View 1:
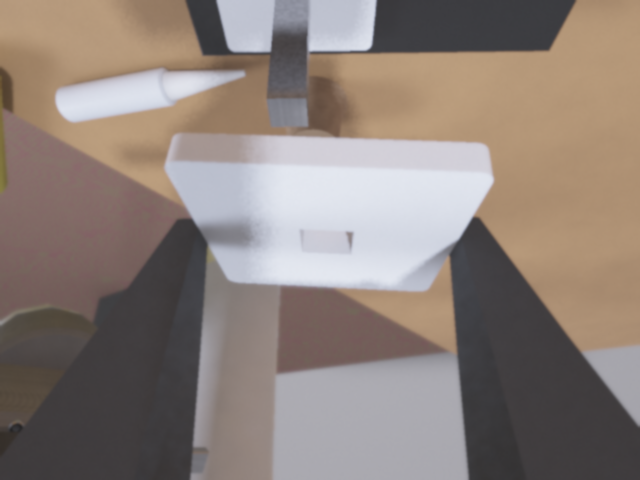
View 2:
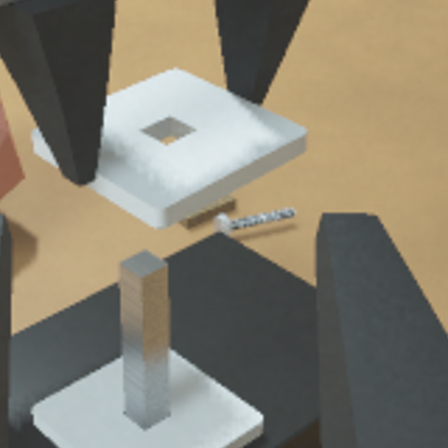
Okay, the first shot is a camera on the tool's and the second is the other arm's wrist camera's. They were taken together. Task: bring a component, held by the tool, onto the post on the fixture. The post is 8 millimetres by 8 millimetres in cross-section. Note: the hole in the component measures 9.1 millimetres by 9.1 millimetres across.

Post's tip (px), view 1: (287, 113)
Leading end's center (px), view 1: (328, 217)
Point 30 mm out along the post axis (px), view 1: (281, 239)
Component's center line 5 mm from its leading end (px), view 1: (326, 242)
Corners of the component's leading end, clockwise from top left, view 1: (168, 130), (493, 141), (425, 270), (233, 261)
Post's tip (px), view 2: (143, 263)
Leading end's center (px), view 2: (169, 150)
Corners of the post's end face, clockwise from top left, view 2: (118, 262), (145, 249), (168, 263), (141, 277)
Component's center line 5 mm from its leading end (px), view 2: (168, 130)
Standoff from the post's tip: 26 mm
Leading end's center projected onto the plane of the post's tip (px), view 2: (169, 248)
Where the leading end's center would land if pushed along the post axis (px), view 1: (327, 111)
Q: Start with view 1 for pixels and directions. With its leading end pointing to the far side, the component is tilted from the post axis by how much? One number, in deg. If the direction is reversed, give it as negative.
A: -1
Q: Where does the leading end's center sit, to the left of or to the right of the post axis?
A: Right
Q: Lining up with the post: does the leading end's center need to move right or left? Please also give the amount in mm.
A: Left, 8 mm
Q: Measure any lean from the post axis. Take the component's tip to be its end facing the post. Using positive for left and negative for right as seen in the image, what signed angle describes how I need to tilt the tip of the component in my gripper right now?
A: 3°
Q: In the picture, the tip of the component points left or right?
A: right
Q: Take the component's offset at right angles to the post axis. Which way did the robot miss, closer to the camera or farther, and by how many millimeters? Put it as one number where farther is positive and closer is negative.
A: -1 mm
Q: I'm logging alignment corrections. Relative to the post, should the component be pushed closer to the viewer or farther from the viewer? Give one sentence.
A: It should be pushed farther from the viewer.
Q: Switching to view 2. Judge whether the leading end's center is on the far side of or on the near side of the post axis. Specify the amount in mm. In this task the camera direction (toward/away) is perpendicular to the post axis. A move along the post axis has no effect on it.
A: Far side, 6 mm
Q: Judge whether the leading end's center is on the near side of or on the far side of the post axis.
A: Far side
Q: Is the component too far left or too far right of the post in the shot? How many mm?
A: Right, 6 mm
